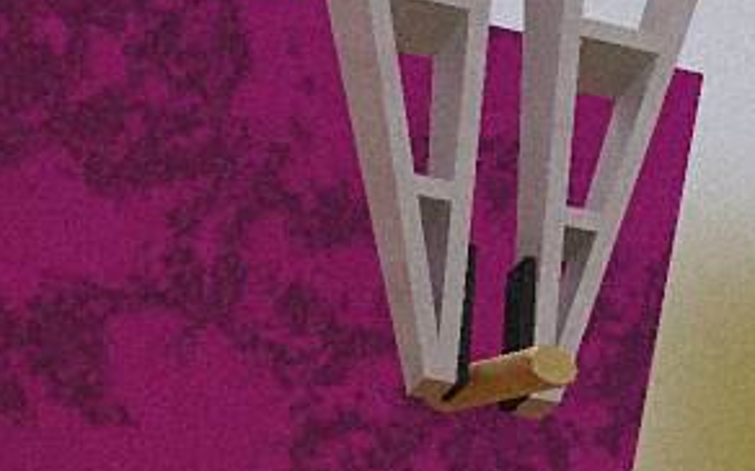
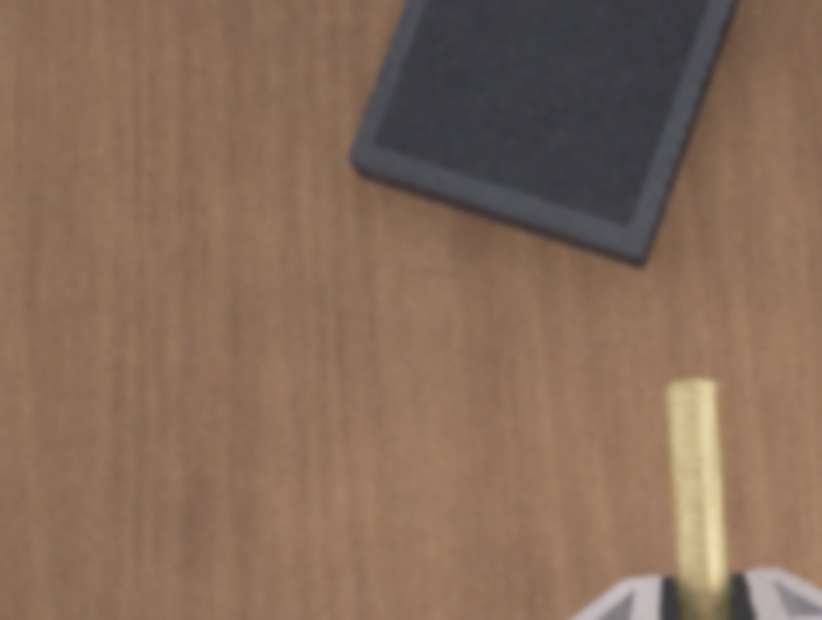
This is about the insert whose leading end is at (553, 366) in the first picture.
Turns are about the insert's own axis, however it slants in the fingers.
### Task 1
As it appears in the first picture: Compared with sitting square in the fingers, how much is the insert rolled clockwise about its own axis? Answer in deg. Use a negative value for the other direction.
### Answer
12

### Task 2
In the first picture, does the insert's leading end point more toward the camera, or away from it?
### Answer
Toward
